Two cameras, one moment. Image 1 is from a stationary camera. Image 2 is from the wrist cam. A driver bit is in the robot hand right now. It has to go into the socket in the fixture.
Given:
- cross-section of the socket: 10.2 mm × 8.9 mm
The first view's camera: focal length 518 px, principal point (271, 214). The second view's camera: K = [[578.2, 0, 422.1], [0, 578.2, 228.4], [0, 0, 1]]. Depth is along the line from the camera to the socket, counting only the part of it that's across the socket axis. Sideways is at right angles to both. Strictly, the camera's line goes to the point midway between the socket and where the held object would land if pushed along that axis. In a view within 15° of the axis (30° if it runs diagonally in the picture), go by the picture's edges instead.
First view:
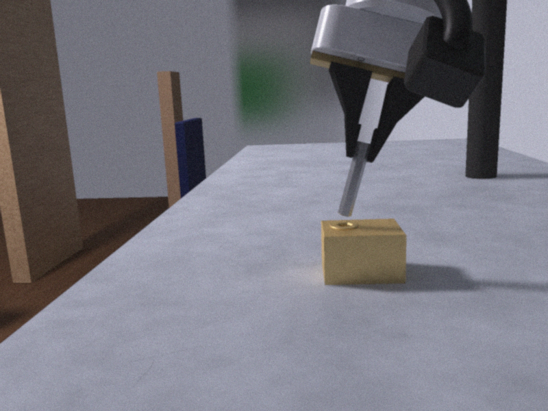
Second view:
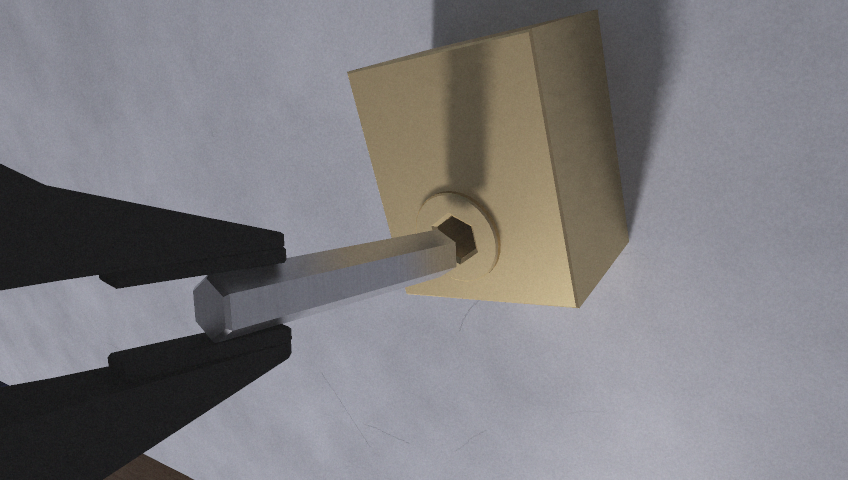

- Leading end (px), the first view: (344, 215)
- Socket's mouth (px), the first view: (344, 224)
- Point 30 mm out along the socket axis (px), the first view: (343, 183)
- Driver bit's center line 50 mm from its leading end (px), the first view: (363, 146)
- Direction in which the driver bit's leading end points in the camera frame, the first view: [-0.23, 0.95, 0.21]
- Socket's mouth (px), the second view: (454, 238)
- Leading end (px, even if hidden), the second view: (440, 252)
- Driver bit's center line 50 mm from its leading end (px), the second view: (226, 305)
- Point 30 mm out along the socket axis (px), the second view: (367, 304)
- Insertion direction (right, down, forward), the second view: [0.56, -0.38, 0.74]
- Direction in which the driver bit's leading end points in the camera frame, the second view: [0.62, -0.11, 0.77]
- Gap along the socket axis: 7.4 mm
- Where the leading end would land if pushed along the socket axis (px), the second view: (458, 239)
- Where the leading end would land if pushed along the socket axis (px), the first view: (344, 225)

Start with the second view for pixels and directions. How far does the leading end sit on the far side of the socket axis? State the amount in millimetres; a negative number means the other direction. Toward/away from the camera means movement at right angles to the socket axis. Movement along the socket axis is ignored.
-1.0

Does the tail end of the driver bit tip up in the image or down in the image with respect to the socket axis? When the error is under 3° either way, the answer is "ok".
Up

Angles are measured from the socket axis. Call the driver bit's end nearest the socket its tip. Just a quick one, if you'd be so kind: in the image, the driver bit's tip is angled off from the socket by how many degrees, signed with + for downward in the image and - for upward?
+14°

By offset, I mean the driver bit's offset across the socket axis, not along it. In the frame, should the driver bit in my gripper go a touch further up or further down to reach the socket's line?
up

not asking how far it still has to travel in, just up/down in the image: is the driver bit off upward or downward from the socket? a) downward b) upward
a

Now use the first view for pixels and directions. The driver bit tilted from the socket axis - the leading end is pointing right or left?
Left
